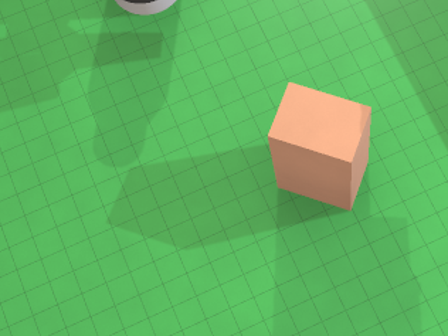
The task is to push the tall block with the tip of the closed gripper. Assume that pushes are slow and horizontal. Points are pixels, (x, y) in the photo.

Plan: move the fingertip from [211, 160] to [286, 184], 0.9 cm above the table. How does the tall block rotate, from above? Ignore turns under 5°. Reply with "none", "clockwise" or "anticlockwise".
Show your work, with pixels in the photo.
In the photo, it goes mostly right.
The center of mass is at [321, 149]. Projected to the push's height, it's at [322, 169].
The push's line passes below the center of mass.
Pushing right, below the center of mass, turns it counterclockwise.
Answer: anticlockwise
